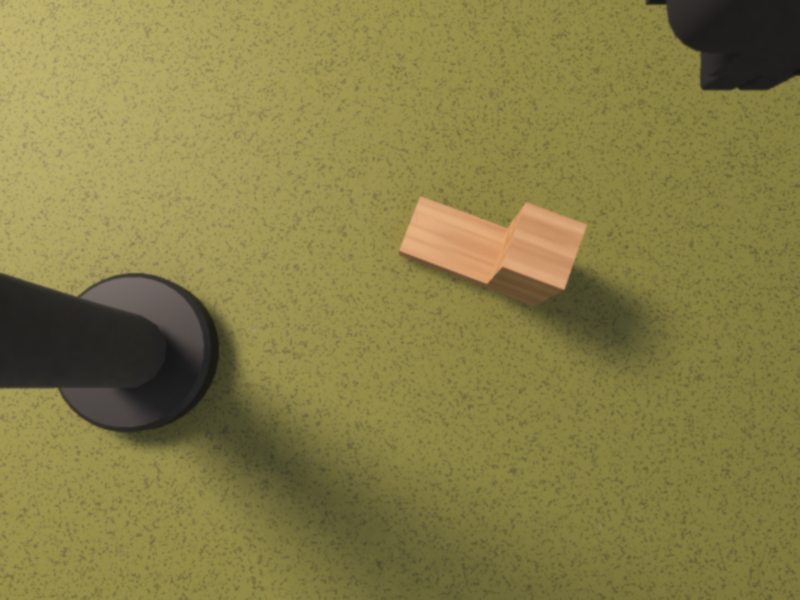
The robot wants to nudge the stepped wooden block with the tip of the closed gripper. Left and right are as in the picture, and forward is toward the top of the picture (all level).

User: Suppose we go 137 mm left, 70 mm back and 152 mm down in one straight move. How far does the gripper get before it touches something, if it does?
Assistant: All the way
